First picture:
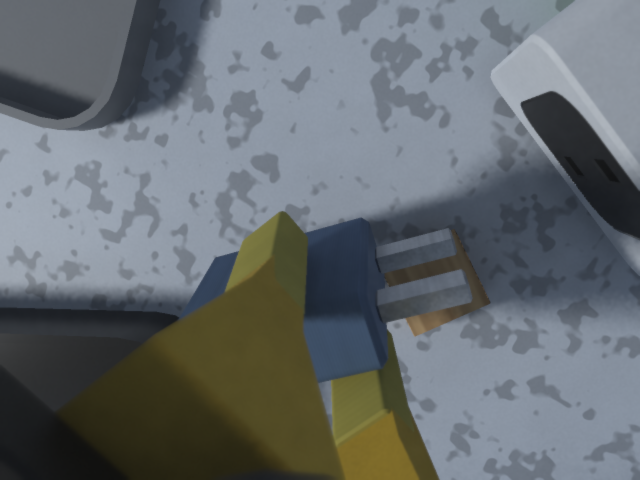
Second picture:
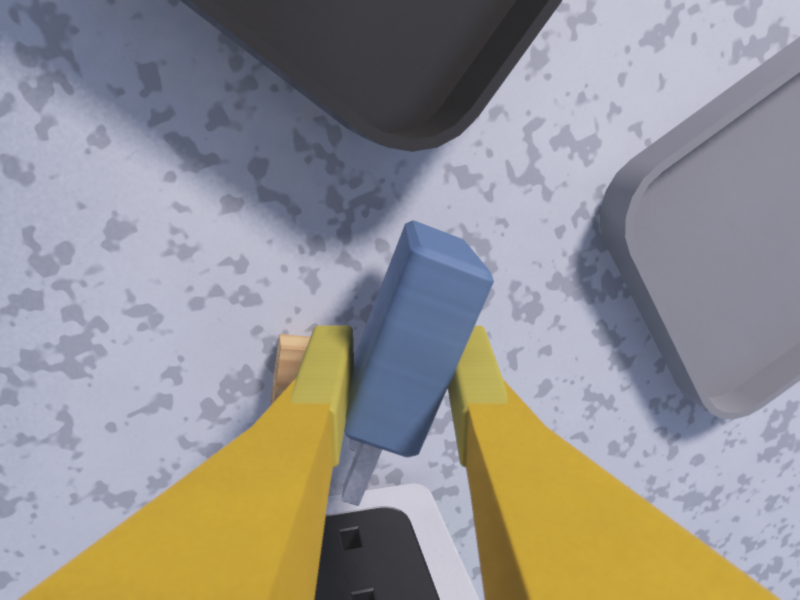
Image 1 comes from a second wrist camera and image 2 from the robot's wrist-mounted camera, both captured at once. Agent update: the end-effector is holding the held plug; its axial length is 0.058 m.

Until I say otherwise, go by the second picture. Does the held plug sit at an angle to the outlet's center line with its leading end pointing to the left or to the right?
left
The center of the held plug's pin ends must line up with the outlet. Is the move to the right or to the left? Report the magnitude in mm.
right, 0.2 mm
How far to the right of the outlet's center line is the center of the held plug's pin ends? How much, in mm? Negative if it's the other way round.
-0.2
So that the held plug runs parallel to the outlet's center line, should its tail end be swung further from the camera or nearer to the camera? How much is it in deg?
nearer, 3.4°
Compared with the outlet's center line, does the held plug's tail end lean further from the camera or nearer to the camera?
further
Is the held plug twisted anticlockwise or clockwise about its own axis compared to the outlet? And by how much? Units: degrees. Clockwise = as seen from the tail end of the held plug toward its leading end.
clockwise, 13.6°
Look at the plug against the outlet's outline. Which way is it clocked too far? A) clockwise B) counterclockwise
A
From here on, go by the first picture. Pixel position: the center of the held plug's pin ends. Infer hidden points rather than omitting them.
(460, 260)
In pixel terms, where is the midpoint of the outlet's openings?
(588, 169)
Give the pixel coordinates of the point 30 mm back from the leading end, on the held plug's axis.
(321, 296)
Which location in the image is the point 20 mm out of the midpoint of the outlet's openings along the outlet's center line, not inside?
(501, 230)
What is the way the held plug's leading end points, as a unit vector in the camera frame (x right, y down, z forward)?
[0.95, -0.26, -0.19]
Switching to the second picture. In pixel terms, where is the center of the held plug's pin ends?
(353, 469)
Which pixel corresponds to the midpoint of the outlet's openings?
(357, 568)
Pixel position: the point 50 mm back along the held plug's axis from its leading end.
(431, 276)
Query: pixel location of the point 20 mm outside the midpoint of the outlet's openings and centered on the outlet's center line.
(355, 504)
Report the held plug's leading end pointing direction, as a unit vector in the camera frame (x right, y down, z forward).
[-0.36, 0.90, 0.23]
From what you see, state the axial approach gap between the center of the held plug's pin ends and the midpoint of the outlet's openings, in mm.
30.1 mm
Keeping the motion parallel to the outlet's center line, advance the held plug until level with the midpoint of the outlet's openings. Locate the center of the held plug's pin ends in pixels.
(356, 568)
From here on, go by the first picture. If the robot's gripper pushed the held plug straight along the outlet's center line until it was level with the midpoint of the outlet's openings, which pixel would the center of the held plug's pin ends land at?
(589, 170)
